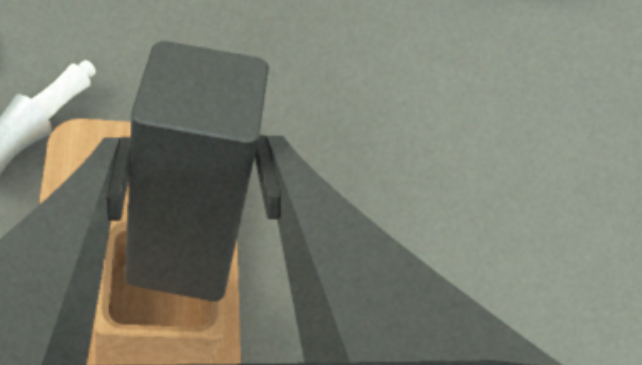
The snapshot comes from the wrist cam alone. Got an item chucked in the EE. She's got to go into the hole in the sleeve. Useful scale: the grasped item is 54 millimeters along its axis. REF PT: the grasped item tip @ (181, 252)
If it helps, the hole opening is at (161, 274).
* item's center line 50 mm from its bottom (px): (201, 101)
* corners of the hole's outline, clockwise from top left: (114, 226), (210, 231), (211, 325), (107, 321)
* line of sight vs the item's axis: 34.4°
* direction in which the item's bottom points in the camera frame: [-0.09, 0.72, 0.69]
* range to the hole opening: 19.6 cm
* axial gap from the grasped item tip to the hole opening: 15.6 mm
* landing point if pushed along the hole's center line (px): (176, 278)
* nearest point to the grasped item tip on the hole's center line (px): (165, 247)
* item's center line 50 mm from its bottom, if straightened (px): (206, 135)
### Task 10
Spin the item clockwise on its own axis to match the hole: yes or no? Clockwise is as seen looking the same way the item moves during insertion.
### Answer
no
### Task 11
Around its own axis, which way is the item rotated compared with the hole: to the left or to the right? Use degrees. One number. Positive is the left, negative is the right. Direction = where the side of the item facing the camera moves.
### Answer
10.0
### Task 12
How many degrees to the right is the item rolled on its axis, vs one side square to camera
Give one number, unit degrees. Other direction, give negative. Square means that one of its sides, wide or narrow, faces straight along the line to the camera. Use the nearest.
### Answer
-3.8
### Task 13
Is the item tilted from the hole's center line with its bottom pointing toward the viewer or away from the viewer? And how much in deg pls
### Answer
toward, 9.1°
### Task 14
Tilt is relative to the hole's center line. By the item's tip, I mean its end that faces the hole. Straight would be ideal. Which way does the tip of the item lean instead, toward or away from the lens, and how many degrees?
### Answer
Toward the lens, 9.1°
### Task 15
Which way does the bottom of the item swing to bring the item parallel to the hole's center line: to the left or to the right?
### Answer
left
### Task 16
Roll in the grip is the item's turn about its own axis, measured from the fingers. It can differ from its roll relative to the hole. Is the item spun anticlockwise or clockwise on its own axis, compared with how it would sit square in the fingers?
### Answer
clockwise
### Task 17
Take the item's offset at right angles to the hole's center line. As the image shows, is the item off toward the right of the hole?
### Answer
Yes
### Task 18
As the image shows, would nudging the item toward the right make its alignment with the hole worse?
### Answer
Yes
